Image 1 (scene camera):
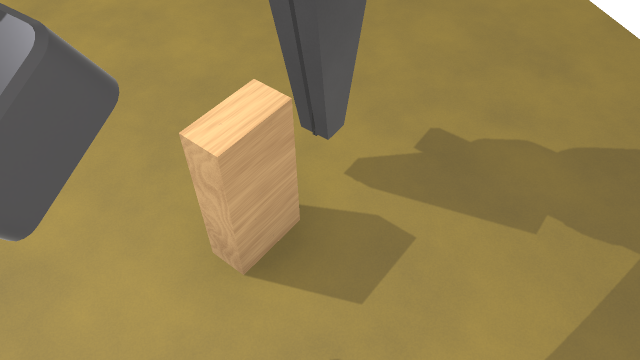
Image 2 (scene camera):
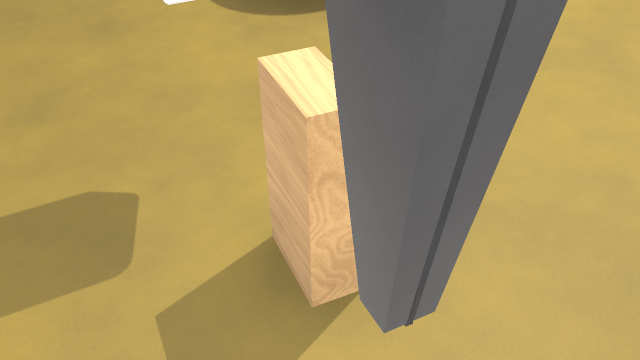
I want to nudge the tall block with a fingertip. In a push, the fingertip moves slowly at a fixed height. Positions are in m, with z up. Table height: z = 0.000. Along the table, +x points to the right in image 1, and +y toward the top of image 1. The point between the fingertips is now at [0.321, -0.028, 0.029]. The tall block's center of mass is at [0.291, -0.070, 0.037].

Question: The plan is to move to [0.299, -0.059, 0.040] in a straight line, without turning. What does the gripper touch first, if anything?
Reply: The tall block
